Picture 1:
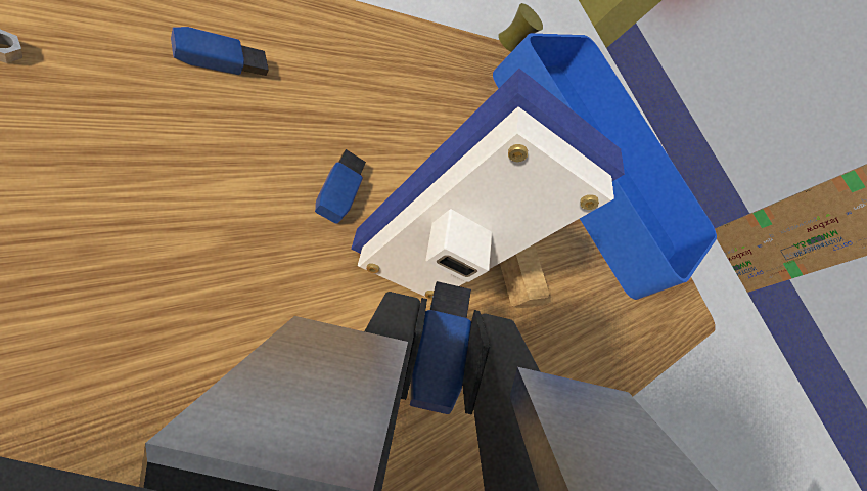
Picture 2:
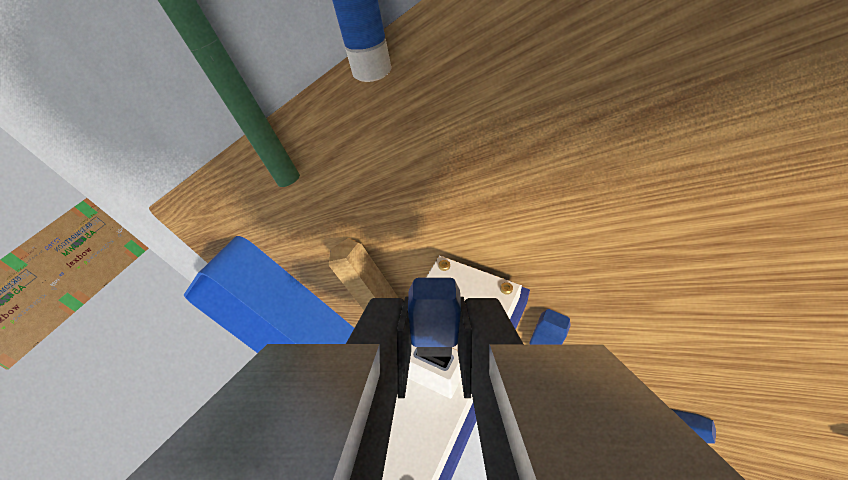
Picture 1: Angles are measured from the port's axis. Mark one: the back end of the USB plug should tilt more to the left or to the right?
right
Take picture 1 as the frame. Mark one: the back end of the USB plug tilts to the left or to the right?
left
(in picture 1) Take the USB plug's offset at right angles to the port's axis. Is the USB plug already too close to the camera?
Yes
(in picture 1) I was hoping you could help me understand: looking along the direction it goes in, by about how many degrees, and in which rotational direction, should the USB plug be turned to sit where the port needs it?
26.8° clockwise
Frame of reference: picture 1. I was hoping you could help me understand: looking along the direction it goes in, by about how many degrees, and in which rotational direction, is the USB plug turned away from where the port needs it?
26.8° counterclockwise
